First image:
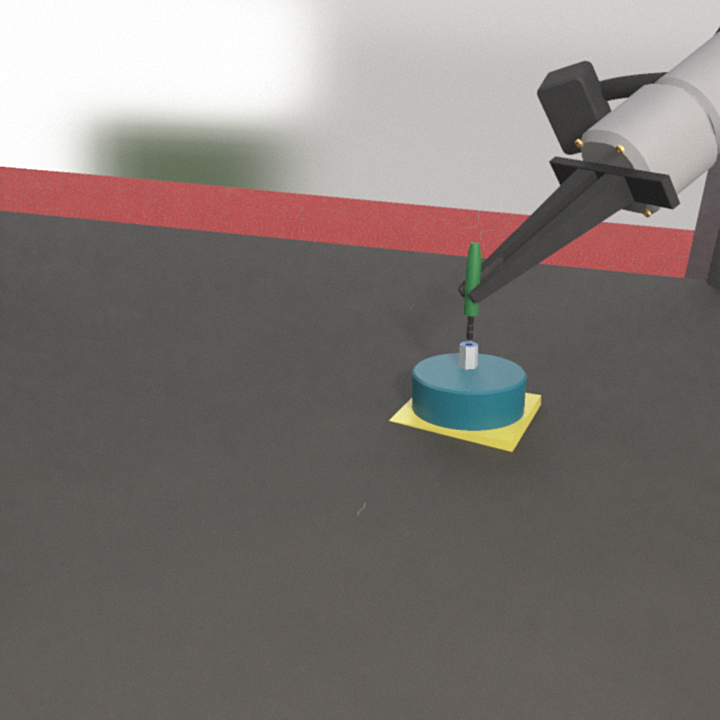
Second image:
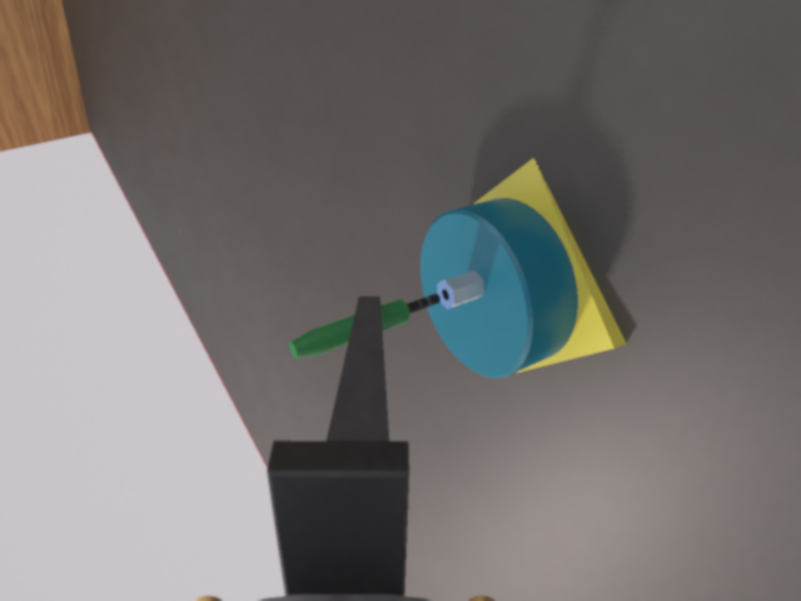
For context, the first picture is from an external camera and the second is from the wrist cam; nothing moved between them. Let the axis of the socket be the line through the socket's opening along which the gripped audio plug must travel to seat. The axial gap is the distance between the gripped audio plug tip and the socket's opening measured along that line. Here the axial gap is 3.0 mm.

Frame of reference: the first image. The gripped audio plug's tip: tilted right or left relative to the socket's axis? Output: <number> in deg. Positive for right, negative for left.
-1

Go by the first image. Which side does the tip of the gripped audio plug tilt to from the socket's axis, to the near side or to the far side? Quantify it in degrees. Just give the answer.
Near side, 1°

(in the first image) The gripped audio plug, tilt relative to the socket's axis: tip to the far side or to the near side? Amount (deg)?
Near side, 1°

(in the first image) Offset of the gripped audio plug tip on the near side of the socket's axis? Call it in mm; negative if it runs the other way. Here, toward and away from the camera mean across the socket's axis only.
0.2

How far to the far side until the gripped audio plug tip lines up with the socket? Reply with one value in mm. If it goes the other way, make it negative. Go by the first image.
0.2
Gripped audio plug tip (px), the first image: [469, 339]
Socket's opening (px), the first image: [468, 344]
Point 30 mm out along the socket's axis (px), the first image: [471, 290]
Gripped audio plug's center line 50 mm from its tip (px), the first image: [474, 247]
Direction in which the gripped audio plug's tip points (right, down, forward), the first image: [-0.01, 0.94, 0.33]
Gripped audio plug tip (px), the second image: [438, 297]
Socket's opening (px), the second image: [445, 294]
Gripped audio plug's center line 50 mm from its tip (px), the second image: [299, 347]
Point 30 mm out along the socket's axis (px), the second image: [366, 321]
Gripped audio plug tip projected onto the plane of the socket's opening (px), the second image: [445, 295]
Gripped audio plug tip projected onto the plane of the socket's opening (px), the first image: [469, 344]
